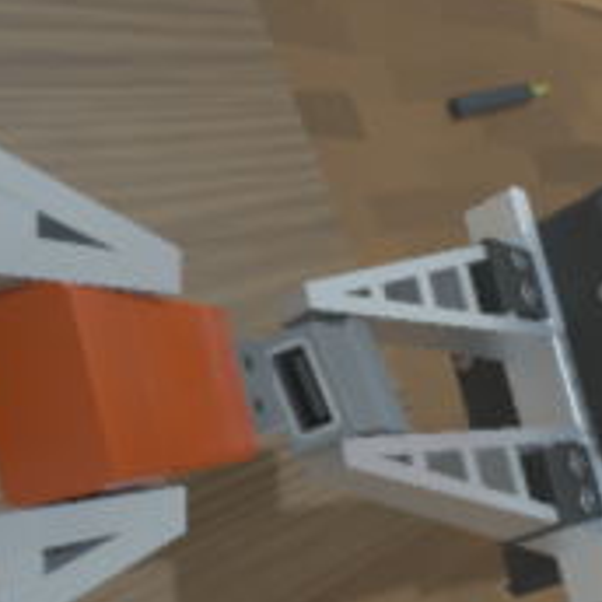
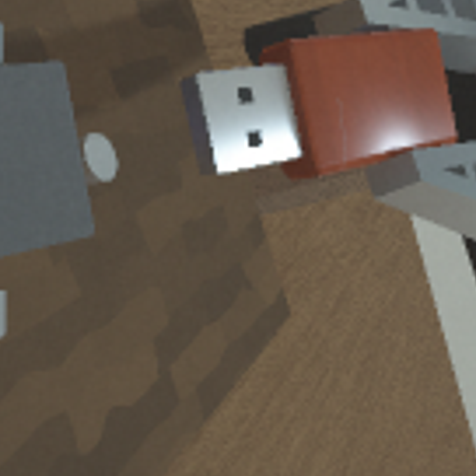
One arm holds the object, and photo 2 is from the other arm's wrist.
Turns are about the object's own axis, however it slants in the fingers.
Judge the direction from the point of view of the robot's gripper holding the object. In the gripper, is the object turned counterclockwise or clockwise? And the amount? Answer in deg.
Counterclockwise, 12 degrees
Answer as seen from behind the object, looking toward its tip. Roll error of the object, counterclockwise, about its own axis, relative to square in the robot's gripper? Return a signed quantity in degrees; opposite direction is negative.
12
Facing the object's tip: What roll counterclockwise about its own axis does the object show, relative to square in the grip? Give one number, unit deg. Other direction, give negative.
-12
